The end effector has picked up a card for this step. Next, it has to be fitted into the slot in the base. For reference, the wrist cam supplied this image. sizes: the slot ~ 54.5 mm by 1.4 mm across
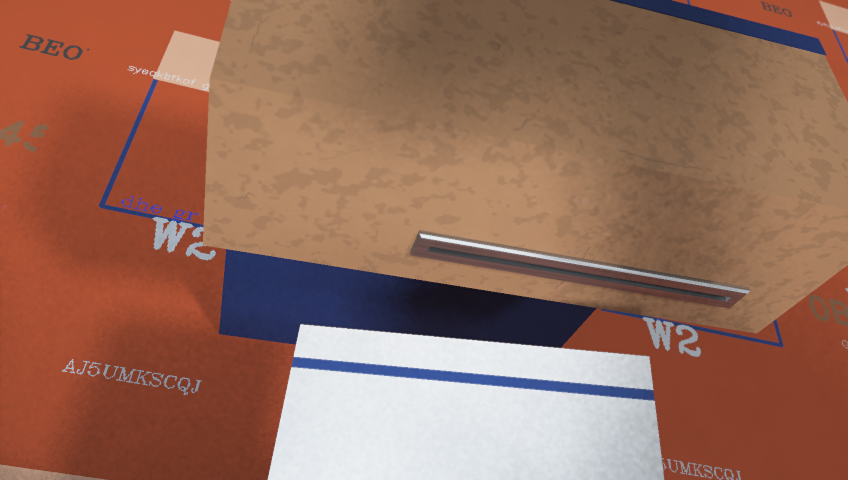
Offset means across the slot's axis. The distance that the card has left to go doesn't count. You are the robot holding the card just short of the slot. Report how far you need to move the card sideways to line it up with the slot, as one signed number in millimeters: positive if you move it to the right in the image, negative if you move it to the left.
+18.6 mm
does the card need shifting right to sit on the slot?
yes
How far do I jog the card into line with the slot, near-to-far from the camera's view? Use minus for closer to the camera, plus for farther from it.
+4.5 mm
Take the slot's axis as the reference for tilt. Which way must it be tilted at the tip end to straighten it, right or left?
left
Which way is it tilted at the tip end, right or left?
right
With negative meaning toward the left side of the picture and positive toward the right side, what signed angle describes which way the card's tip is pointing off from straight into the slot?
+4°
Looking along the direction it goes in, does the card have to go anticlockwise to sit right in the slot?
No
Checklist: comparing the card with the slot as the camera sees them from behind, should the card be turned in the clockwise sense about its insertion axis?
Yes
